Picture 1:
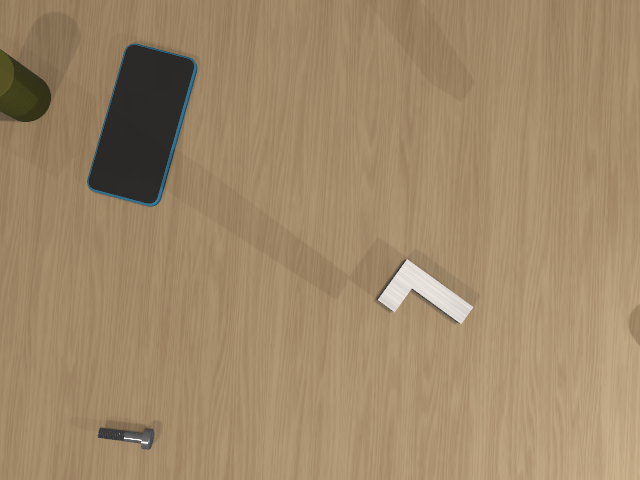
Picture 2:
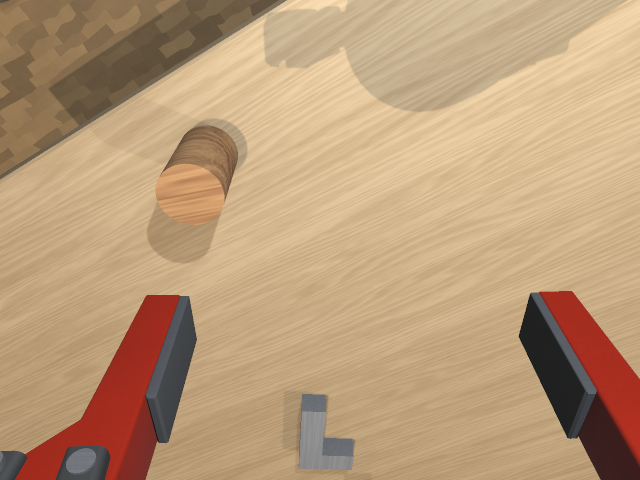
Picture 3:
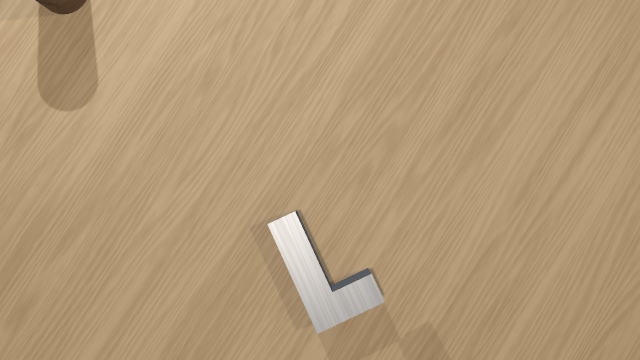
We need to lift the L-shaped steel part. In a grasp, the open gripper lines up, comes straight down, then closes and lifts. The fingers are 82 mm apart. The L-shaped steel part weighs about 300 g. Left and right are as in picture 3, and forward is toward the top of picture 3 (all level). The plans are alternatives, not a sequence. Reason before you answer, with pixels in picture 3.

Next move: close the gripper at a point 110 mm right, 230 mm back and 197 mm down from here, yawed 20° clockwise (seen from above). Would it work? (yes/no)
Open fingertips: [222, 216] and [340, 200]
Their height above the table: 5 mm
Way in: clear.
The fingers overlap it by 14 mm from their tips.
They meet a corner or a slope.
That's too steep for friction to hold.
Answer: no

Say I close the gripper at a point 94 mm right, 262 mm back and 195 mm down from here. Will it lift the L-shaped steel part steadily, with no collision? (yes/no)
Open fingertips: [204, 285] and [311, 227]
Their height above the table: 7 mm
Way in: clear.
The fingers overlap it by 12 mm from their tips.
Width at the pads: 25 mm
Once gripped, the pads press on it head-on.
Weight: about 300 g
Center of mass: [320, 275], 31 mm horizontally from the middle of where it's gripped
The pads can hold that.
Answer: yes

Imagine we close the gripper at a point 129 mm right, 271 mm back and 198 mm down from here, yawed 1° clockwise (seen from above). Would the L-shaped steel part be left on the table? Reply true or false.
Open fingertips: [256, 296] and [363, 240]
Their height above the table: 4 mm
Way in: clear.
The fingers overlap it by 14 mm from their tips.
Width at the pads: 19 mm
Once gripped, the pads press on it head-on.
Weight: about 300 g
Center of mass: [320, 275], 9 mm horizontally from the middle of where it's gripped
The pads can hold that.
Answer: false
